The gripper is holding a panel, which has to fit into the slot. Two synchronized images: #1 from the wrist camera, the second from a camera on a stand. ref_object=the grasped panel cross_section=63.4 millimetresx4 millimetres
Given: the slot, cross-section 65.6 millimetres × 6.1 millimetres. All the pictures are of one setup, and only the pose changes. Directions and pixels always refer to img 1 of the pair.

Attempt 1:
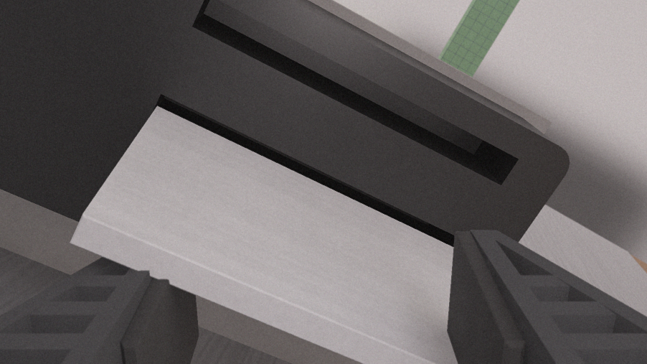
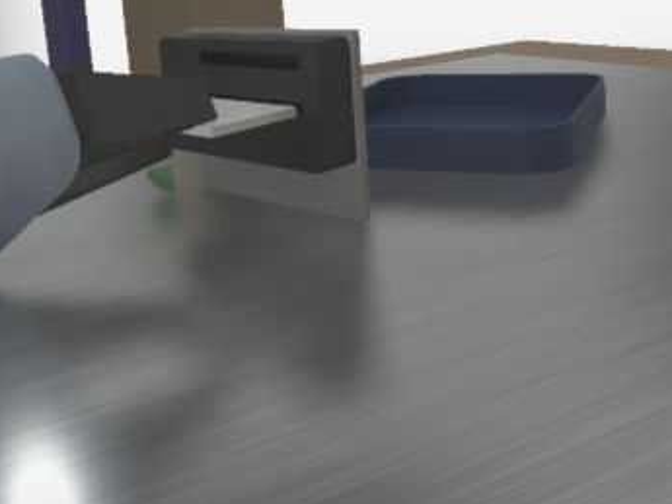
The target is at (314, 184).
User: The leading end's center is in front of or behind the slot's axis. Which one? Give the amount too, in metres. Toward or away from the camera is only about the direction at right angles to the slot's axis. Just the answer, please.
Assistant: 0.0002 m behind
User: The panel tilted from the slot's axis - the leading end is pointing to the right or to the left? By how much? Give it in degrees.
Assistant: 0.0 deg
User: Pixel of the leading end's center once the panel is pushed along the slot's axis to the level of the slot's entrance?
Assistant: (309, 186)

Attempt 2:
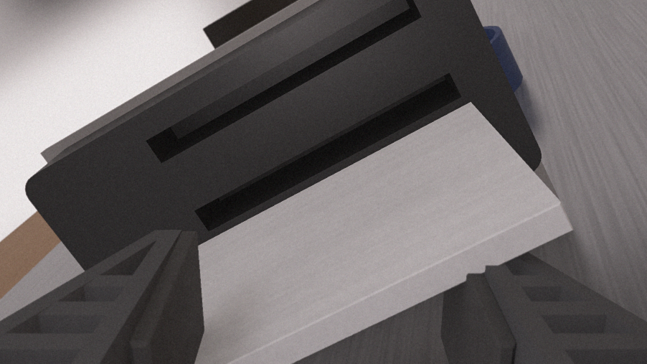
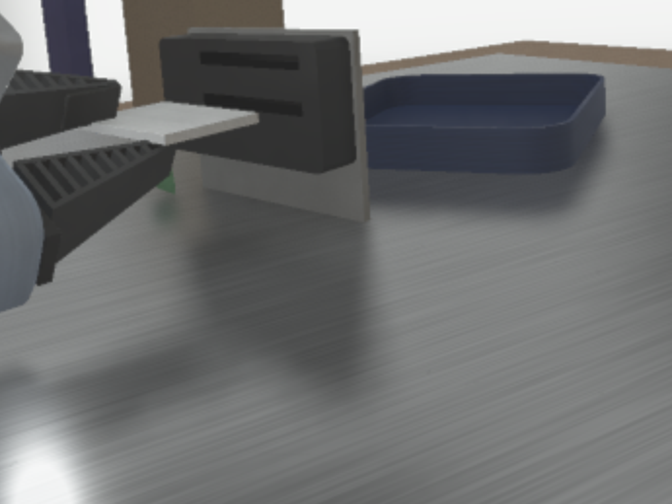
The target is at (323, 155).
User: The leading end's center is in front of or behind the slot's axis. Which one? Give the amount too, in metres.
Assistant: 0.0008 m in front
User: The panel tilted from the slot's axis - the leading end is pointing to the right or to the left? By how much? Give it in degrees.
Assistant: 0.3 deg right
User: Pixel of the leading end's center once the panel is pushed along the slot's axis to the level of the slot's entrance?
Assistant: (322, 152)

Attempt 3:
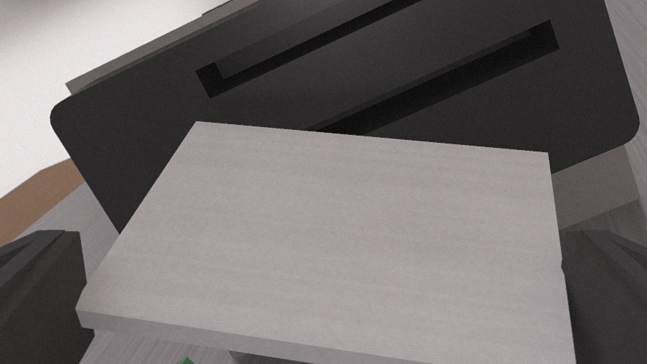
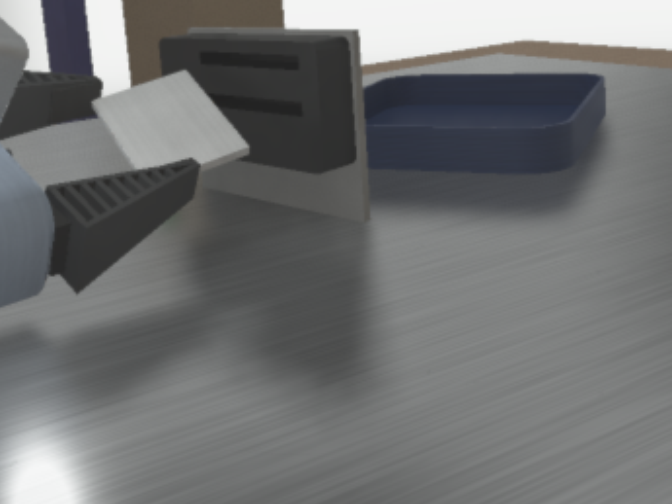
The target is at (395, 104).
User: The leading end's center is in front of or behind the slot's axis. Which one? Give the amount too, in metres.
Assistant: 0.0017 m behind
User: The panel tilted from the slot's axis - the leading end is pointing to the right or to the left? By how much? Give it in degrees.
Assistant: 16.4 deg right
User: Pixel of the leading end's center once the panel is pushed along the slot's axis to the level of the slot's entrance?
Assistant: (359, 125)

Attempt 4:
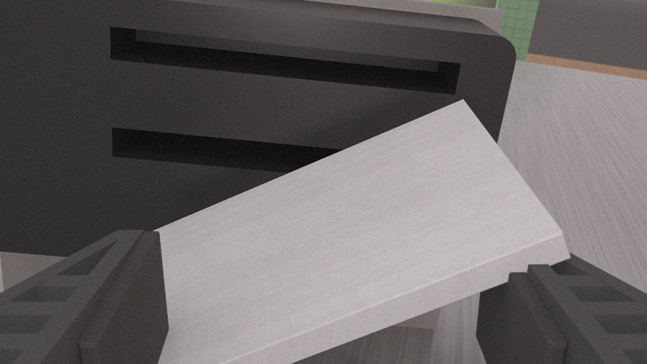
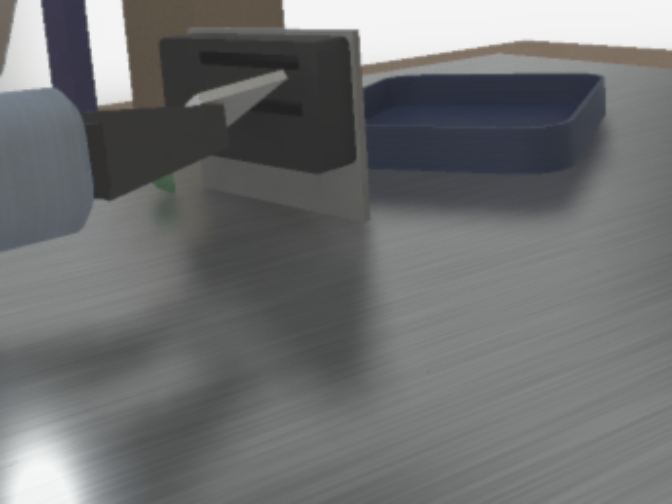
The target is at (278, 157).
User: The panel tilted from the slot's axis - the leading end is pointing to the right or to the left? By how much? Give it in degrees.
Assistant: 1.8 deg left
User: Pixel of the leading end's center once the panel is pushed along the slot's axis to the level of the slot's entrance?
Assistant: (307, 159)

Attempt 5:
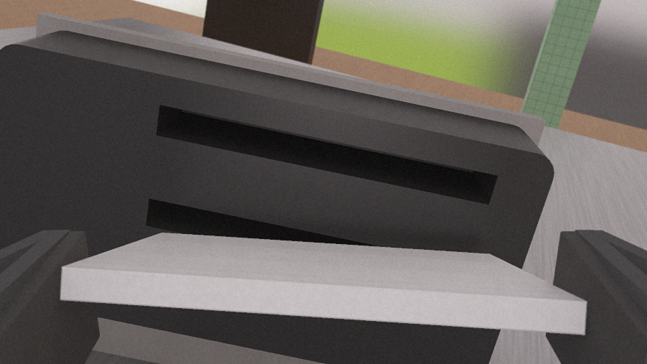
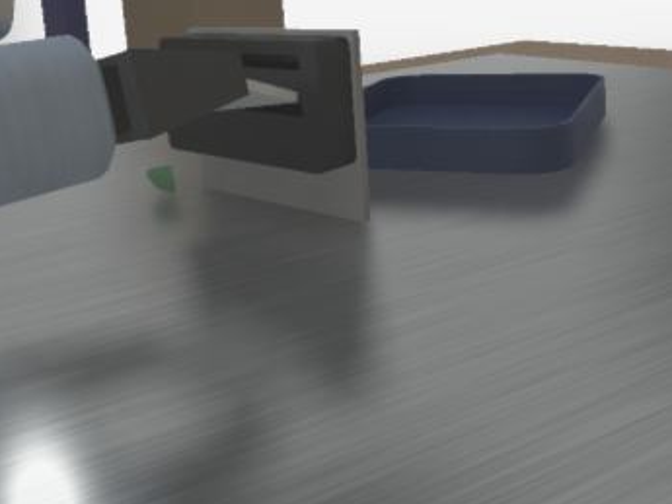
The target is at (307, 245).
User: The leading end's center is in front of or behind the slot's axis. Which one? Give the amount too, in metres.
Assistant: 0.0014 m in front
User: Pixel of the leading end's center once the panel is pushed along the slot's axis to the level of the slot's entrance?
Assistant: (326, 241)
